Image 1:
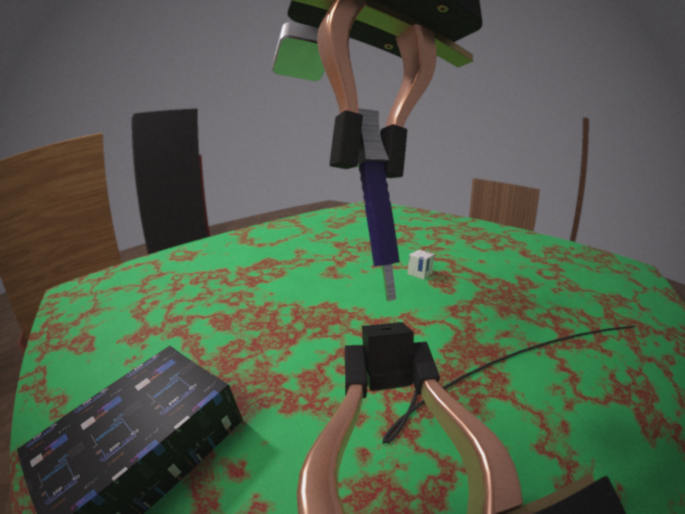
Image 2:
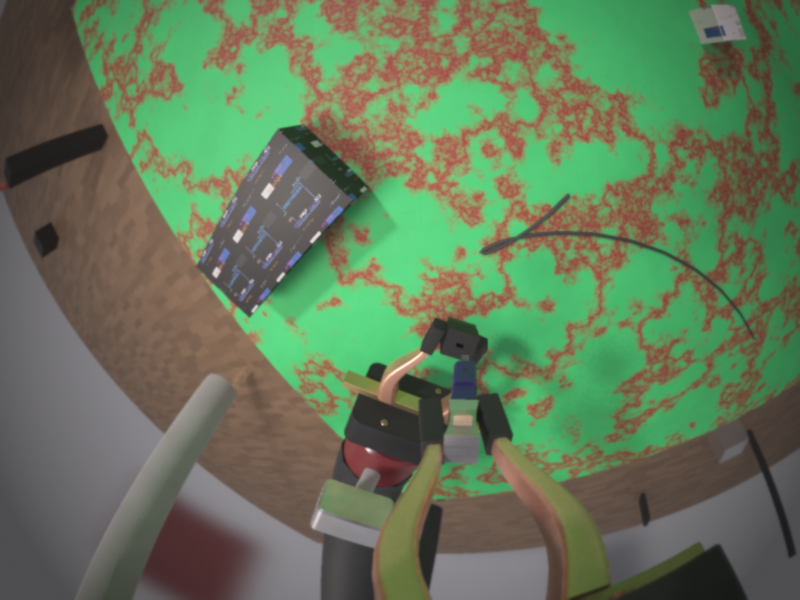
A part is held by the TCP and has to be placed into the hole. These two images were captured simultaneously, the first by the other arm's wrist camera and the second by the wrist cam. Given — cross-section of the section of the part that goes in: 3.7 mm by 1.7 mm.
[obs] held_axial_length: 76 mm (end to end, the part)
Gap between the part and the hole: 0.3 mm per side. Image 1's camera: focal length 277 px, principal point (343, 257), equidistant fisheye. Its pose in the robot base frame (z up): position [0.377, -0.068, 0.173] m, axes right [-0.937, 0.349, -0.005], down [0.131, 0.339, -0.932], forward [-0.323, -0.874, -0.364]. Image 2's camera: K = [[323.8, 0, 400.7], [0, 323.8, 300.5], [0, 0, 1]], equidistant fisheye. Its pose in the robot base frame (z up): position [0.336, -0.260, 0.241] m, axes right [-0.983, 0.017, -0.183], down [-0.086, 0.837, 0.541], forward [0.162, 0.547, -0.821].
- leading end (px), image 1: (391, 300)
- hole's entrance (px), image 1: (386, 328)
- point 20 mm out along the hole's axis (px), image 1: (384, 278)
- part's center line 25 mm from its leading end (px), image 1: (382, 236)
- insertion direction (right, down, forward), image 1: [0.05, 1.00, 0.03]
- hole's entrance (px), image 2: (460, 345)
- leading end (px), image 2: (465, 356)
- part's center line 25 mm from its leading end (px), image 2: (464, 377)
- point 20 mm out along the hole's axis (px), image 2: (462, 361)
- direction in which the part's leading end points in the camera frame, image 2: [0.20, -0.21, 0.96]
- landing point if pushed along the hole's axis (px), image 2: (463, 347)
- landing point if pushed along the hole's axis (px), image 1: (392, 328)

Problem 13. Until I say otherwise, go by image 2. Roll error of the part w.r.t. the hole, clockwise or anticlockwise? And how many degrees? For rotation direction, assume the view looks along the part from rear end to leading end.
Can't tell exactly from this view: probably between 6 deg anticlockwise and 42 deg anticlockwise. I'd look again from closer, or from another side.

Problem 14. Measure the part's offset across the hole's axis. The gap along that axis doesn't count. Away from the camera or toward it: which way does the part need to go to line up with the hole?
toward

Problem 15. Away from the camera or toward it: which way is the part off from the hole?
away

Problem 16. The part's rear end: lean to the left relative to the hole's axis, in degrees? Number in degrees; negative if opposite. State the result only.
5

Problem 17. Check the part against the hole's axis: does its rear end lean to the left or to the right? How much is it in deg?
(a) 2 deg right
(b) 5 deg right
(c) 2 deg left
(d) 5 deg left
d

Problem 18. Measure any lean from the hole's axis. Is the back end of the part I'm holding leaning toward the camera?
Yes.

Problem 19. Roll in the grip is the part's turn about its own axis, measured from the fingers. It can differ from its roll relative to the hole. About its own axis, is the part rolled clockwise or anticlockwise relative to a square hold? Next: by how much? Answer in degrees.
Hard to tell from this view: somewhere between 7 deg clockwise and 28 deg anticlockwise. I'd look again from closer, or from another side.

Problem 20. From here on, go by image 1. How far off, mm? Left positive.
-2.3 mm

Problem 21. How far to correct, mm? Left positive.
2.3 mm

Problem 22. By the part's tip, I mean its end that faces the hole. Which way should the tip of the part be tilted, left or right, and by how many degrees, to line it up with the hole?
Left, 5 degrees

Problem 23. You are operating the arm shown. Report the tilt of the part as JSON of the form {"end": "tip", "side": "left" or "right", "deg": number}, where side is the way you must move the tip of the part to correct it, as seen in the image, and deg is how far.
{"end": "tip", "side": "left", "deg": 5}
